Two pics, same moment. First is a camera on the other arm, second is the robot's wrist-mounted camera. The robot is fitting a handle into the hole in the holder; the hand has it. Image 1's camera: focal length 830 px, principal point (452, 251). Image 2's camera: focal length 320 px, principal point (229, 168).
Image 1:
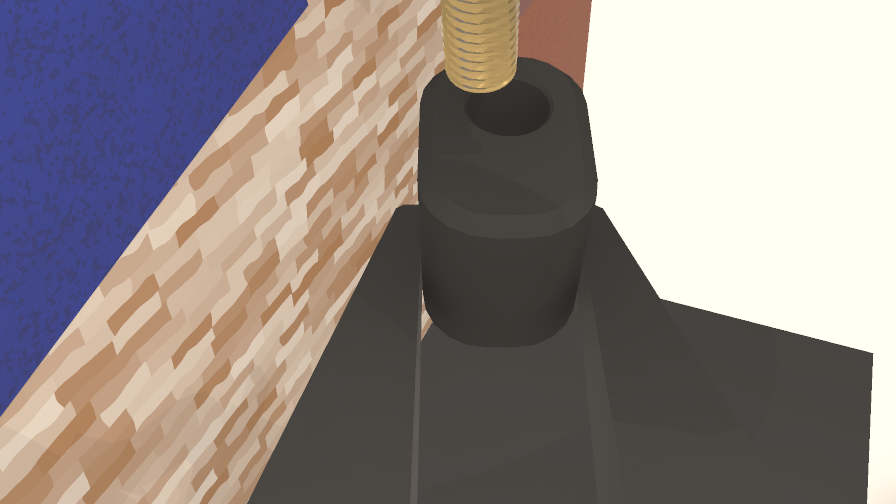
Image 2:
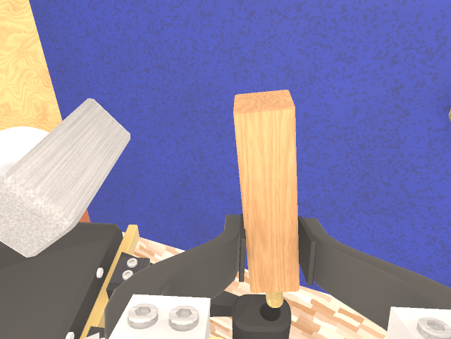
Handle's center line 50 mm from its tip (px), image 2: (269, 216)
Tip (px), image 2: (274, 300)
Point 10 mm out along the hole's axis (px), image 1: (513, 29)
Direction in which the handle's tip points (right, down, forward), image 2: [0.11, 0.85, 0.51]
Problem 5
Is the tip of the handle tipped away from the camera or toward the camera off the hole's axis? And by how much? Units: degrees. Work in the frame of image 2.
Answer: Toward, 1°
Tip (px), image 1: (481, 68)
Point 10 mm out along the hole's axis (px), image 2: (271, 297)
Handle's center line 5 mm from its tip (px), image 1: (480, 33)
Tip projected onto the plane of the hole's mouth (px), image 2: (274, 305)
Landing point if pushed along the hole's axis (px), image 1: (480, 90)
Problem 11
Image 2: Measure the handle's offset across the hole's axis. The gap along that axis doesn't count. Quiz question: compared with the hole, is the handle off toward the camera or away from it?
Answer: Away from it
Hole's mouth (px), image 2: (270, 311)
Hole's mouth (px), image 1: (508, 104)
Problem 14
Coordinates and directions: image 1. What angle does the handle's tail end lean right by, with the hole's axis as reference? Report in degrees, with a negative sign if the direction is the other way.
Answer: -2
